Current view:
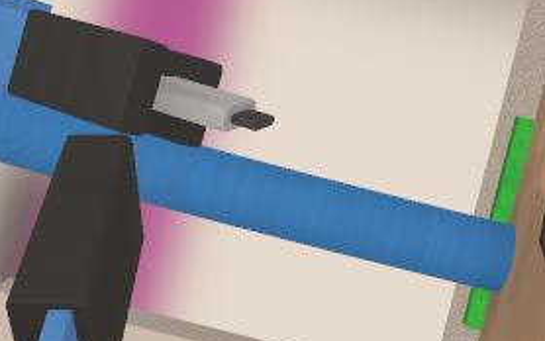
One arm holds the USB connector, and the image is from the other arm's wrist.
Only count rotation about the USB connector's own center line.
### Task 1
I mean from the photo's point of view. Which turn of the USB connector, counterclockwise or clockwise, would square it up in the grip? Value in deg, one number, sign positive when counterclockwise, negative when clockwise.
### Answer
-20
